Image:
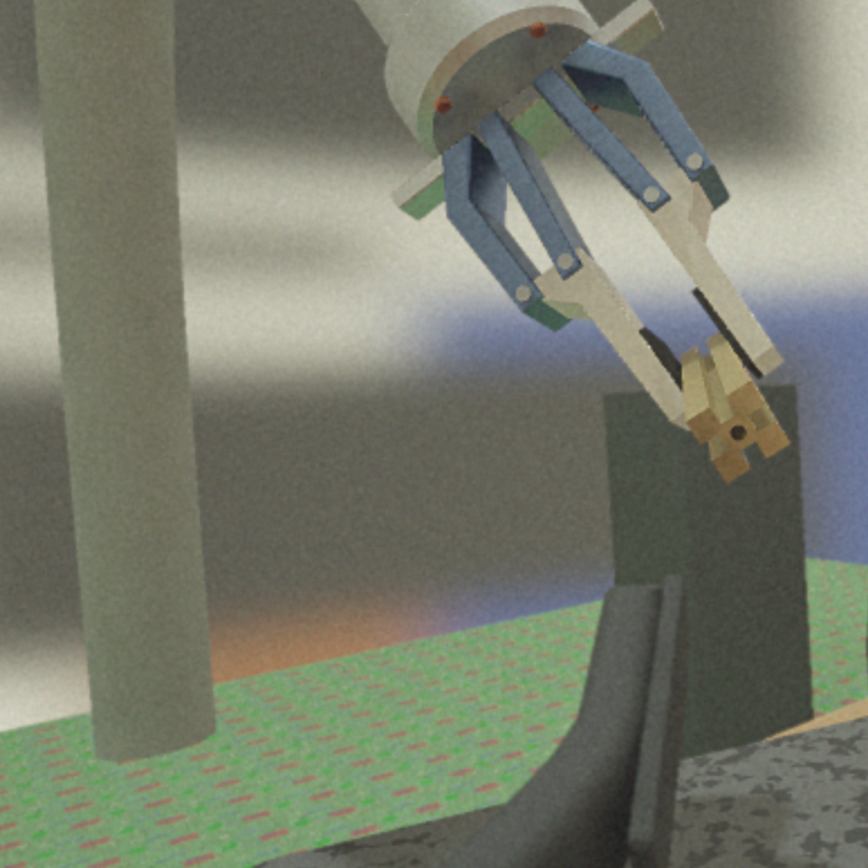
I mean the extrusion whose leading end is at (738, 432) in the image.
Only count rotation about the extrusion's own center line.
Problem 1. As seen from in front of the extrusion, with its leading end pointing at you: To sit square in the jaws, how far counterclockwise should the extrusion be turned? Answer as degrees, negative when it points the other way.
4.4

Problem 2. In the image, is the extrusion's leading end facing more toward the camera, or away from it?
toward

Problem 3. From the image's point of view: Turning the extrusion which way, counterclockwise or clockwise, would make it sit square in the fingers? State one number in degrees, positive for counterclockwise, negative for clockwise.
4.4
